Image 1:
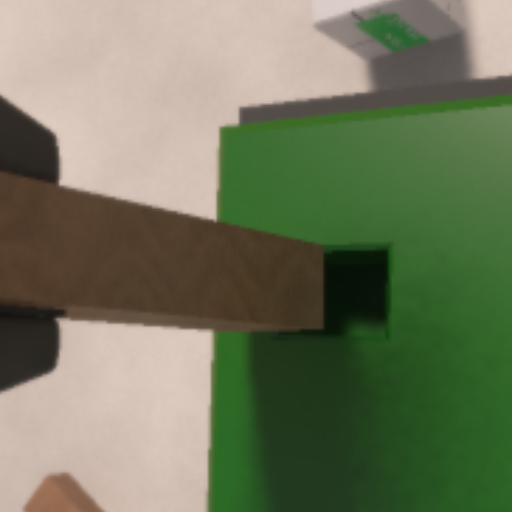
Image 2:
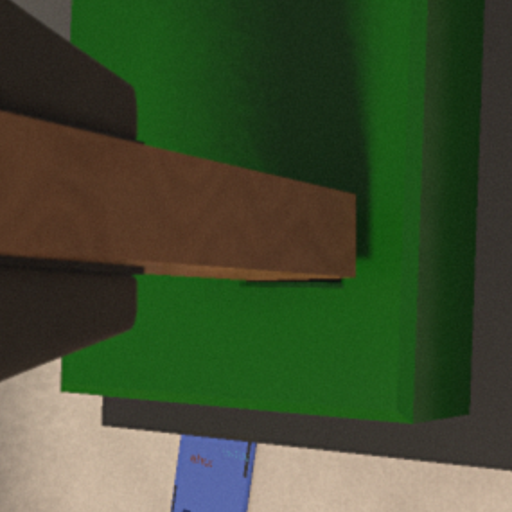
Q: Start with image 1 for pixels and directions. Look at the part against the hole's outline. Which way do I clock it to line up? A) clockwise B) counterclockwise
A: A
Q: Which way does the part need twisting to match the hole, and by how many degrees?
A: Clockwise, 2°
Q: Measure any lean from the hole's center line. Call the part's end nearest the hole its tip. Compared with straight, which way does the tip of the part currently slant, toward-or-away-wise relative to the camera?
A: Toward the camera
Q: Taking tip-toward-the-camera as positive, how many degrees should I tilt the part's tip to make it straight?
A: -3 degrees
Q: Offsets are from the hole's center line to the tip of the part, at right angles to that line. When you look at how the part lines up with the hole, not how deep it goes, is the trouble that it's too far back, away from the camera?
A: Yes
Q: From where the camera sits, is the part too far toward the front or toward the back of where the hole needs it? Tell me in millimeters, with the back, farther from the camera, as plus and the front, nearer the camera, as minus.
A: +4.2 mm
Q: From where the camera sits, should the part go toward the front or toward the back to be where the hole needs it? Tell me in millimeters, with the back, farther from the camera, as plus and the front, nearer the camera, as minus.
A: -4.2 mm
